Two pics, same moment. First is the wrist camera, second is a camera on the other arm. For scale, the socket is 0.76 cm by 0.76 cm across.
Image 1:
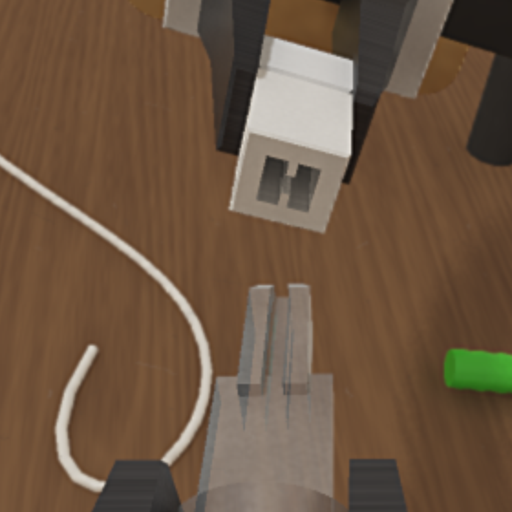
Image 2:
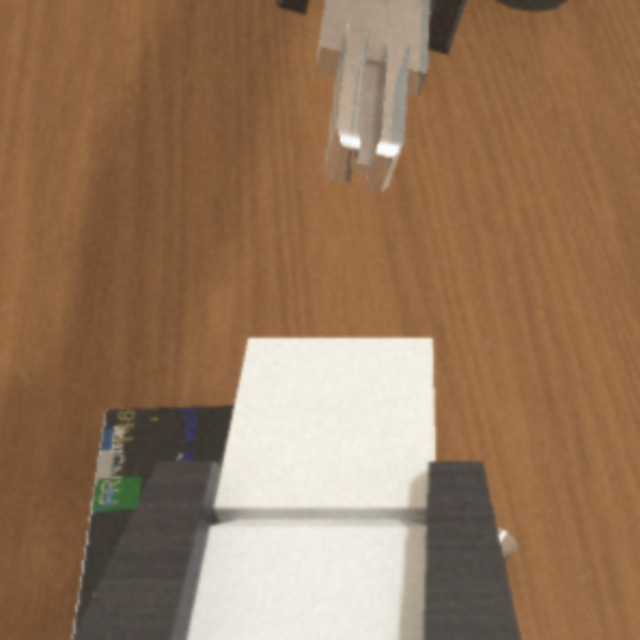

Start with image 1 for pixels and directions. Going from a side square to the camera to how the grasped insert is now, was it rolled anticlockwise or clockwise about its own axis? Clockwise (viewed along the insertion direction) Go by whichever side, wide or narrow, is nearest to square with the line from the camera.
anticlockwise
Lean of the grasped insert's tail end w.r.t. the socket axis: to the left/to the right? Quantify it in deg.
1° right
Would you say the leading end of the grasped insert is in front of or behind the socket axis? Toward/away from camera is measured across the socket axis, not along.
in front
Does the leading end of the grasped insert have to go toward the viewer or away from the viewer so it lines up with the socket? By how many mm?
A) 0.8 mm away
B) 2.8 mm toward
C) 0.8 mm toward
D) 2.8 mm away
D
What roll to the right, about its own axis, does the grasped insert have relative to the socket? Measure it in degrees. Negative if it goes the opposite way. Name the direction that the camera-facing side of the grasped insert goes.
-18
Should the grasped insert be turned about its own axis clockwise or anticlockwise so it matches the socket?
clockwise
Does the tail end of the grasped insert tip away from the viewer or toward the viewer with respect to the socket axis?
toward
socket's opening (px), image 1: (287, 185)
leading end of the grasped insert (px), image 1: (282, 302)
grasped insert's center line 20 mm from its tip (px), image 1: (273, 425)
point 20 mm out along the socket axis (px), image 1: (277, 283)
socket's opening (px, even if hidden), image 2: (348, 393)
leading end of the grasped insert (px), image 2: (361, 169)
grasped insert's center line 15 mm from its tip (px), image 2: (371, 70)
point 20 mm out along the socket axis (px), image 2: (364, 234)
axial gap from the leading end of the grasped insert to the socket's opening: 26.2 mm
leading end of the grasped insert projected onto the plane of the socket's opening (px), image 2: (339, 370)
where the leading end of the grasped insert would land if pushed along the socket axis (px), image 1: (296, 168)
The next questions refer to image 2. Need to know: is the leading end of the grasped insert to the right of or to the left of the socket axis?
left
